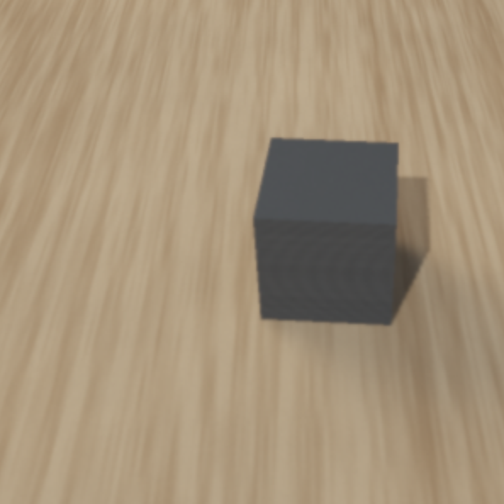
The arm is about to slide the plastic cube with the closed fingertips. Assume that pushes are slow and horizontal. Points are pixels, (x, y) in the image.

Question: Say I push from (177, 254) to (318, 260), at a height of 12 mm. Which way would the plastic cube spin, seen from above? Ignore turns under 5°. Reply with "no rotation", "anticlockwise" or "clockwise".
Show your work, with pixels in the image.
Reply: In the image, it goes mostly right.
The center of mass is at (330, 230). Projected to the push's height, it's at (330, 235).
The push's line passes below the center of mass.
Pushing right, below the center of mass, turns it counterclockwise.
Answer: anticlockwise
